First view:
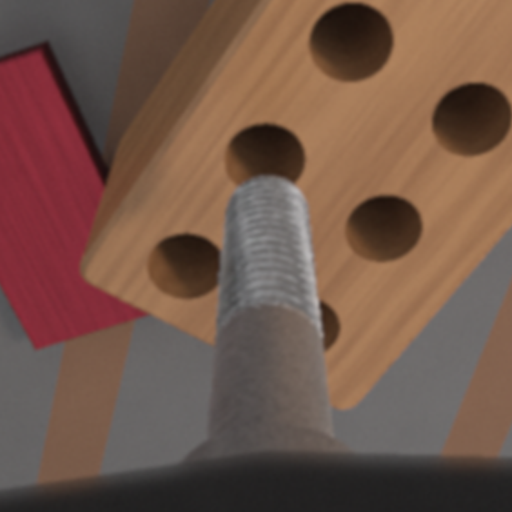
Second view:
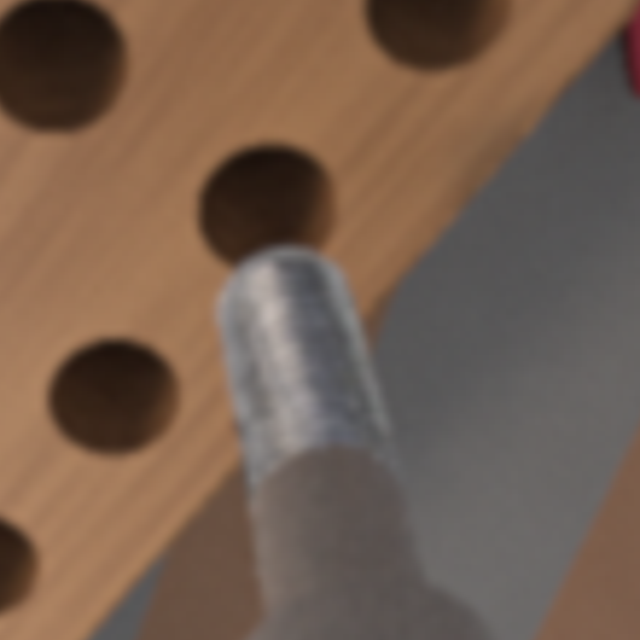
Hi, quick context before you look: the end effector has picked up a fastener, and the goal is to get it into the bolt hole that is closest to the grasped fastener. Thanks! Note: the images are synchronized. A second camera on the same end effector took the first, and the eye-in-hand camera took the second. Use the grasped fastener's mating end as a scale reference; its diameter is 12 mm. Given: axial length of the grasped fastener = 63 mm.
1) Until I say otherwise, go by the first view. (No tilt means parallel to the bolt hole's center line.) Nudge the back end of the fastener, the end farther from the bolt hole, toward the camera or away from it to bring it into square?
Away from it
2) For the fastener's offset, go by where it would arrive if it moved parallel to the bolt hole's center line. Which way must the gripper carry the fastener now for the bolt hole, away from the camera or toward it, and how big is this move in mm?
Away from the camera, 1 mm.
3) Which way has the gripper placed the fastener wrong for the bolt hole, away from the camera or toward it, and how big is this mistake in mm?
Toward the camera, 1 mm.
